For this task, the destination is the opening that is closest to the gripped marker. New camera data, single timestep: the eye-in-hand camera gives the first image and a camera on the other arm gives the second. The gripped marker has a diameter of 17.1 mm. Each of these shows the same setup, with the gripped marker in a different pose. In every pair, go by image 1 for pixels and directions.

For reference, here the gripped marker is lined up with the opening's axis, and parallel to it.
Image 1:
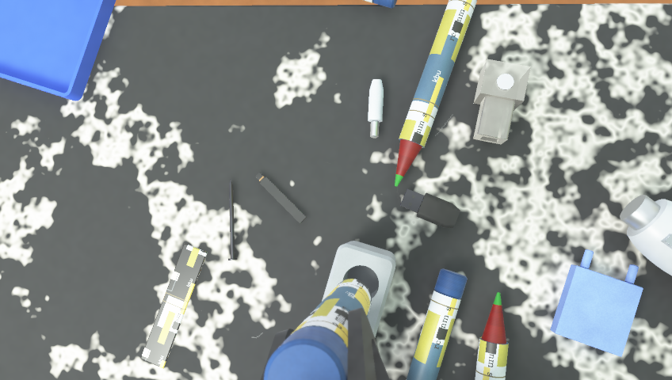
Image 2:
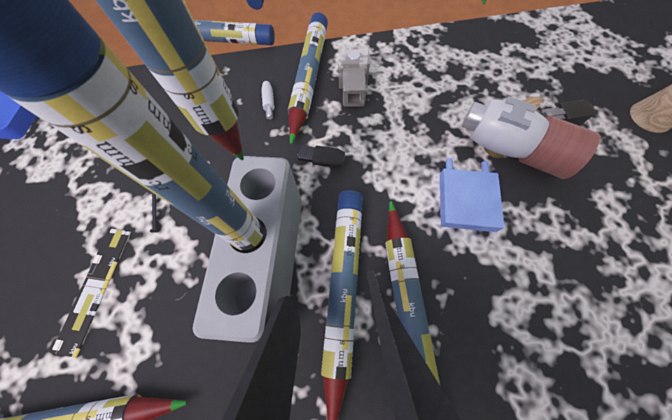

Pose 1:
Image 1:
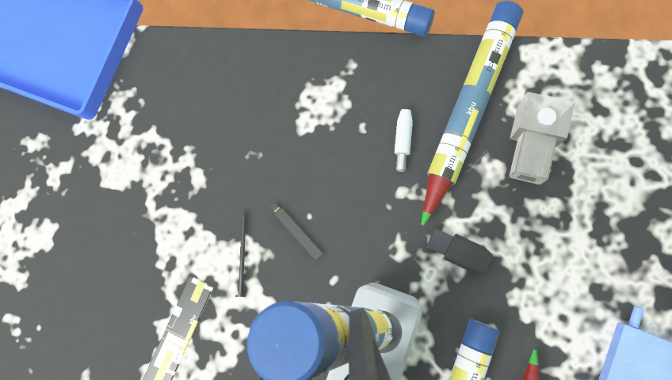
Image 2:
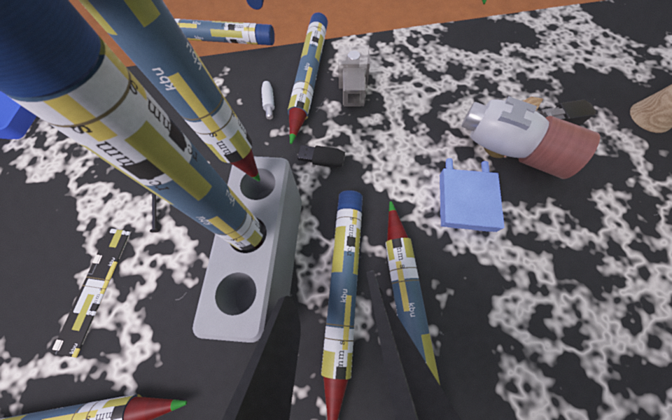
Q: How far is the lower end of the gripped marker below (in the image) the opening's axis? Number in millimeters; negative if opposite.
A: -1.9

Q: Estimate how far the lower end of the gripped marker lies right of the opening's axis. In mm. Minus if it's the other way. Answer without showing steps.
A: 1.2
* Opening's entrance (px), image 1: [381, 331]
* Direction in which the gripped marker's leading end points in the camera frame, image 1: [0.23, 0.25, 0.94]

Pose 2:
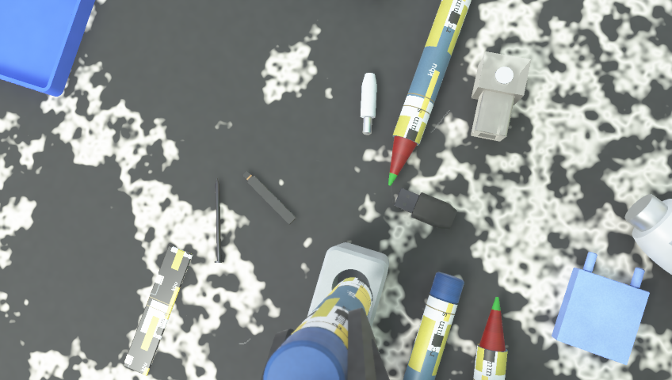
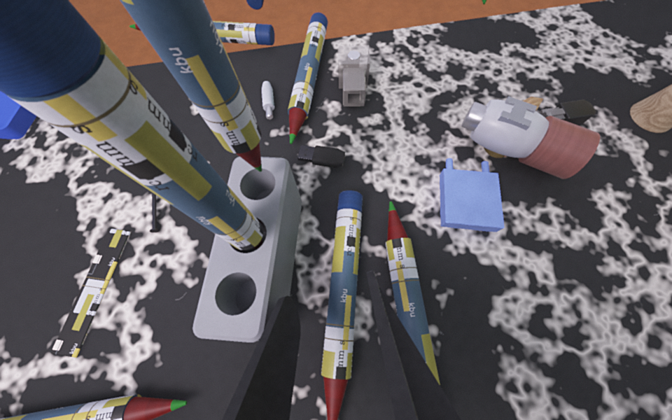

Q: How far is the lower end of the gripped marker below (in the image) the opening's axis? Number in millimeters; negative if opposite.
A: -1.6

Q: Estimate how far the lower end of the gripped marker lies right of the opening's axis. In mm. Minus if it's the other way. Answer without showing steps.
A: 4.6
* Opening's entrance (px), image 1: [350, 288]
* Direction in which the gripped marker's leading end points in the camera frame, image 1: [0.12, 0.07, 0.99]

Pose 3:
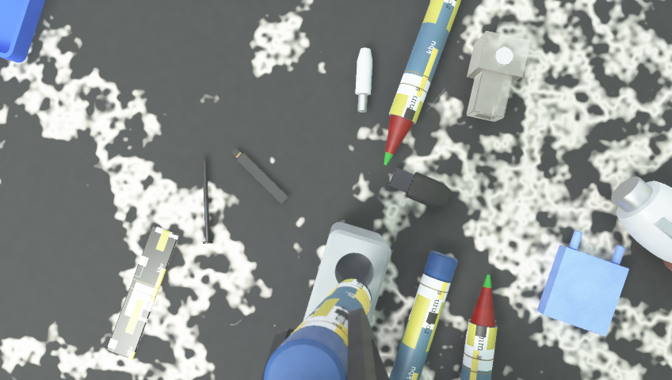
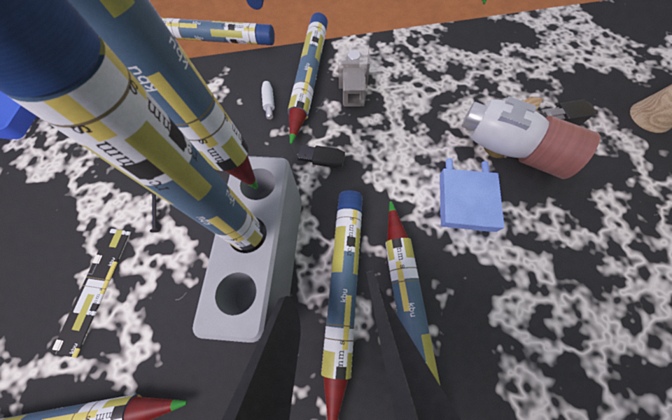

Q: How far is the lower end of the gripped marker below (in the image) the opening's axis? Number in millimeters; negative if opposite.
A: 7.2

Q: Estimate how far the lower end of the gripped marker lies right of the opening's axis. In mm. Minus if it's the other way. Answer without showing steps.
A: 1.1
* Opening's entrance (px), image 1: [354, 272]
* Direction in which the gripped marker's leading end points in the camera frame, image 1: [0.11, 0.08, 0.99]

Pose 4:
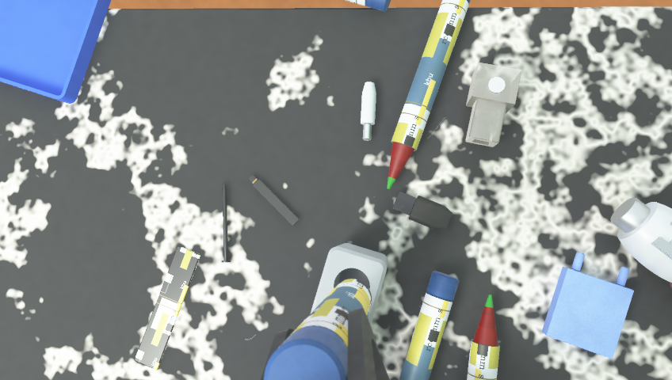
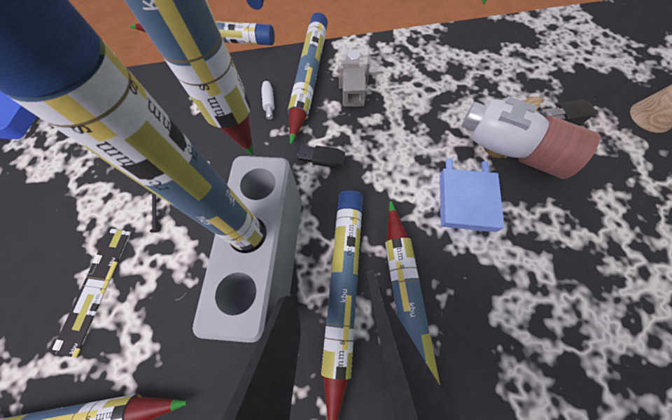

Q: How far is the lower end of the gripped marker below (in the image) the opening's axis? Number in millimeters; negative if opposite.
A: -1.5

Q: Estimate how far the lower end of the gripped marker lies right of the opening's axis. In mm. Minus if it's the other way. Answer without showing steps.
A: 4.9
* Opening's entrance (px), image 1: [351, 286]
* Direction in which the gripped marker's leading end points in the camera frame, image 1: [0.11, 0.08, 0.99]
